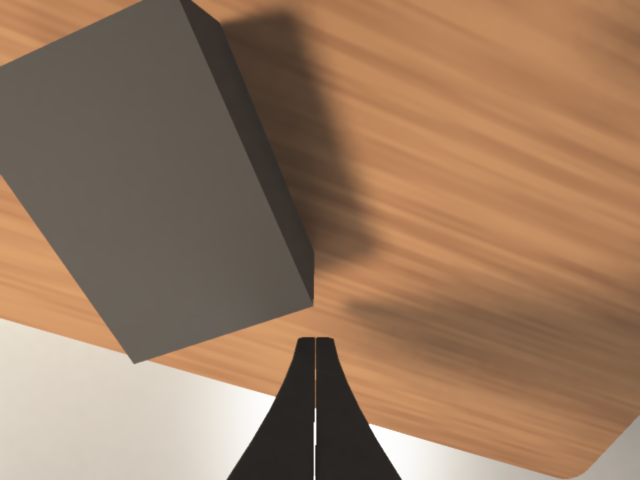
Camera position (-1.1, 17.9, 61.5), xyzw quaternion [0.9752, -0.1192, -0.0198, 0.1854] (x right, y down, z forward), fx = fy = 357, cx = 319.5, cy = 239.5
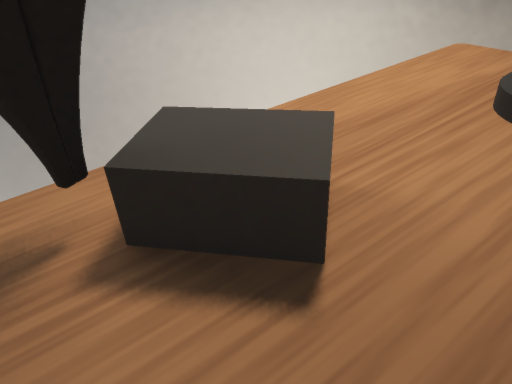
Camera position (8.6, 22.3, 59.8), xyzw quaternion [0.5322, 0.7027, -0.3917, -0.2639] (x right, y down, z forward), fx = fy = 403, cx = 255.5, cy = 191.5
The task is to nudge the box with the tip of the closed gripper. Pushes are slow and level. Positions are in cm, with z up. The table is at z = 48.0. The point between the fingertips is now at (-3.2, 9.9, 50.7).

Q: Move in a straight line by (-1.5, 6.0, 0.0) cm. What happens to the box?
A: It slides, and turns counterclockwise by about 15° (seen from above).

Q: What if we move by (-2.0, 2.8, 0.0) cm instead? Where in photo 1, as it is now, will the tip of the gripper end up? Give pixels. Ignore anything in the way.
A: (240, 288)

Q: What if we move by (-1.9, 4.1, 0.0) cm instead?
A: (229, 253)

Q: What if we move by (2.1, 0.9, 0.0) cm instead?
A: (366, 309)

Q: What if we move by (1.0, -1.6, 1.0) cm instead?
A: (354, 390)

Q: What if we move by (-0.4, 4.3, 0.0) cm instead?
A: (270, 238)

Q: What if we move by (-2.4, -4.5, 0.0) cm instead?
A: (287, 439)

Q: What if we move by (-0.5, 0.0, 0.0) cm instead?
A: (303, 344)
